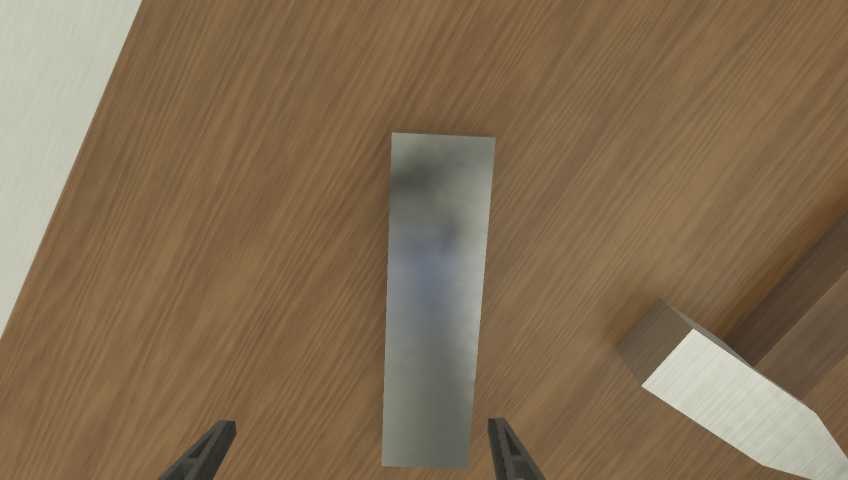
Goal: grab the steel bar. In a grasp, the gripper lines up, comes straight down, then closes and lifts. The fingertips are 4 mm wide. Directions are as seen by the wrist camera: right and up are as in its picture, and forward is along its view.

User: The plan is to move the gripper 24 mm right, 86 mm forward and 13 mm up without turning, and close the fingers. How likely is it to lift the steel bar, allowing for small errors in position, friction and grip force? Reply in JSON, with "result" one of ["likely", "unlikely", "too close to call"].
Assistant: {"result": "likely"}

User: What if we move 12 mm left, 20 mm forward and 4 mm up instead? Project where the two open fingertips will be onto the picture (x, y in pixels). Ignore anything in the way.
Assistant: (220, 389) and (440, 387)
